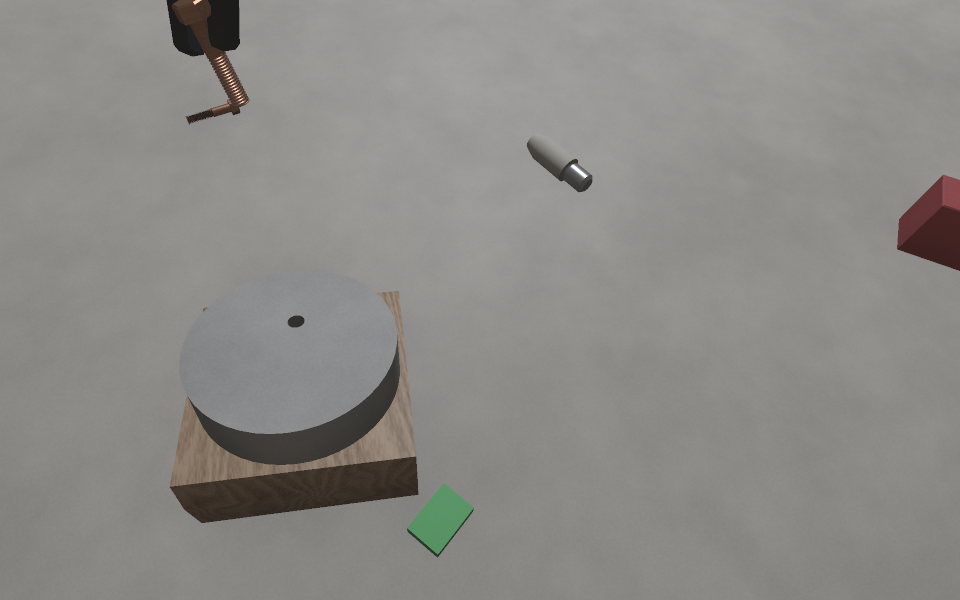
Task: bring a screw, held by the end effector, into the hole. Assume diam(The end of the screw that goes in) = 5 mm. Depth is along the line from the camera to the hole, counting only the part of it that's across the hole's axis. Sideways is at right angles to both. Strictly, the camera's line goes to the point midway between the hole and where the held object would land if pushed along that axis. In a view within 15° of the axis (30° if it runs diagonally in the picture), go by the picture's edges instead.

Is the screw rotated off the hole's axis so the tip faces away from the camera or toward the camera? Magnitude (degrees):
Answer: Toward, 6°

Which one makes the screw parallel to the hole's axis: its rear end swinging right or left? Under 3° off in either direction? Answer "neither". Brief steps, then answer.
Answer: Tip at [241, 103]
20 mm back along its center line: [204, 32]
If it were straight, that would be at [223, 31]
The difference has a component of 18.4 px left
At about 4.14 px/mm, that's 18.4 / 4.14 = 4.4 mm
Its rear end leans asin(4.4 / 20) = 13° that way, so its tip points right
Answer: Right
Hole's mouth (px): [296, 321]
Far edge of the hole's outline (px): [294, 315]
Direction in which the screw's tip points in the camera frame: [0.21, 0.70, 0.69]
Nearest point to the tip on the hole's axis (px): [240, 103]
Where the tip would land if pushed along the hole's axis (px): [296, 321]
